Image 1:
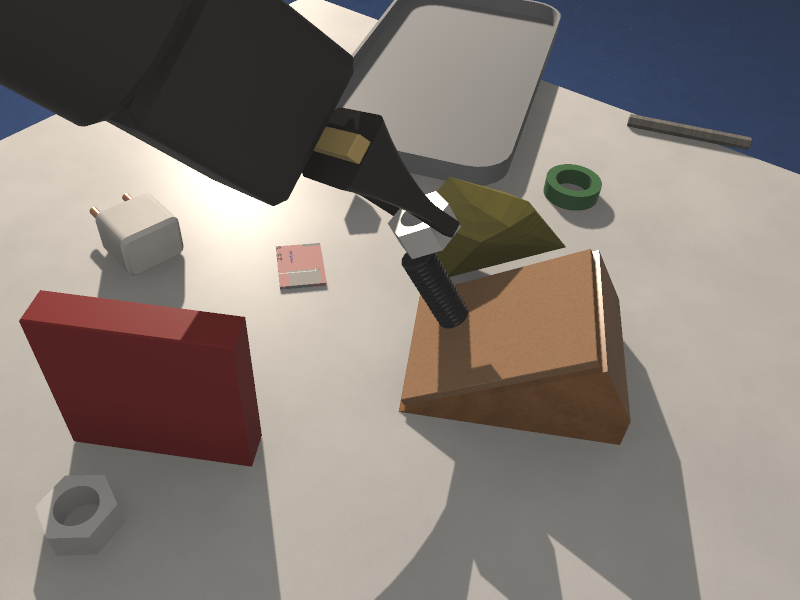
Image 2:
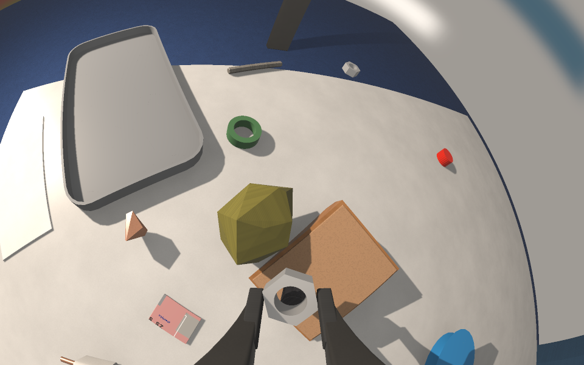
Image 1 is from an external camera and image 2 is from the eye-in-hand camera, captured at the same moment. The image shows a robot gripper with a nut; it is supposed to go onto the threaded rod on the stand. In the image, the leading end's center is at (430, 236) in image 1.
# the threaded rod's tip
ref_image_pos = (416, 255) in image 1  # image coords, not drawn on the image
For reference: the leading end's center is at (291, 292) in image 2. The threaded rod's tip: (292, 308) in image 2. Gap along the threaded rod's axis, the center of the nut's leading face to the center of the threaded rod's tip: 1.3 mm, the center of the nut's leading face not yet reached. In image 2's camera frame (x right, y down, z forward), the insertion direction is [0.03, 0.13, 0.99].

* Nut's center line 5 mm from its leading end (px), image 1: (425, 228)
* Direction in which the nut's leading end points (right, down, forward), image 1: [0.45, 0.68, 0.58]
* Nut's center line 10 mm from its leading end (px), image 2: (290, 298)
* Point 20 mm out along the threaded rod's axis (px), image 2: (291, 324)
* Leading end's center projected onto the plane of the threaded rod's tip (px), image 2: (291, 291)
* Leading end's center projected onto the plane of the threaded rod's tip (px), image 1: (432, 238)
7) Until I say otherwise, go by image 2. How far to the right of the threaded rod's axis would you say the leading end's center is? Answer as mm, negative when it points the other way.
-1.5
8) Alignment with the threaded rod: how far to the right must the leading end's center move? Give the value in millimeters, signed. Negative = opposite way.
1.5
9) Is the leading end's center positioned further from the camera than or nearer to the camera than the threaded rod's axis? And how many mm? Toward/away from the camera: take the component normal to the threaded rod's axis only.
10.9 mm nearer
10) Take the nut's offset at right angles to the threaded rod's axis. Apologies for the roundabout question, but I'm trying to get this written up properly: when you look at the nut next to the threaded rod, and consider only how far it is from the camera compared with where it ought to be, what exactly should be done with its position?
Move it farther from the camera
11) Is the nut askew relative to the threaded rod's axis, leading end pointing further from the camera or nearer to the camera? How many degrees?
0.0°
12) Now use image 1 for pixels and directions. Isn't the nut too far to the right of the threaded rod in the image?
Yes
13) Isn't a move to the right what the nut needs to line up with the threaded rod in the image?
No
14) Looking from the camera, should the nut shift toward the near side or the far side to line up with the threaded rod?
Near side
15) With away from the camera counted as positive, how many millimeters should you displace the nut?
-5.2 mm
